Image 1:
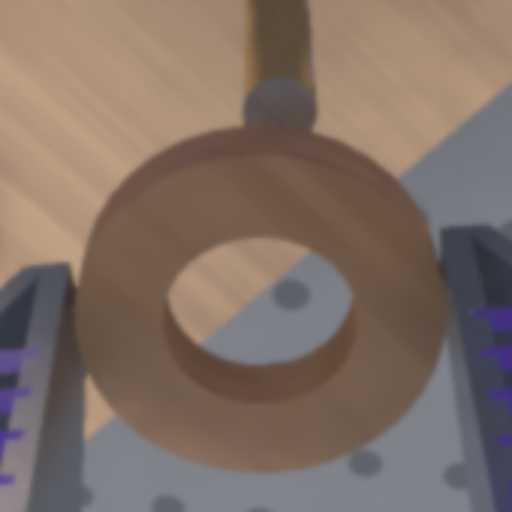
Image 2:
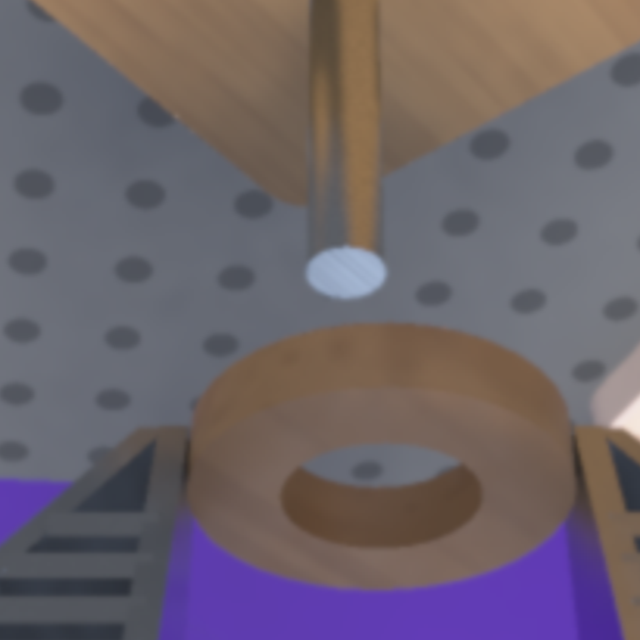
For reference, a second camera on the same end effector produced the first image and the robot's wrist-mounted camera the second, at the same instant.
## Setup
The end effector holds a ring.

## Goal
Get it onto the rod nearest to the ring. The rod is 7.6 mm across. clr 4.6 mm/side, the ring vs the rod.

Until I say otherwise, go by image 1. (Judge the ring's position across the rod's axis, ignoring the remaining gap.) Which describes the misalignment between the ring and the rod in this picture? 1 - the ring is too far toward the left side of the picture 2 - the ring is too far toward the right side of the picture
1
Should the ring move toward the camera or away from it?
toward
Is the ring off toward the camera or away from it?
away
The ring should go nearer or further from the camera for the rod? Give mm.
Nearer, 6.8 mm.
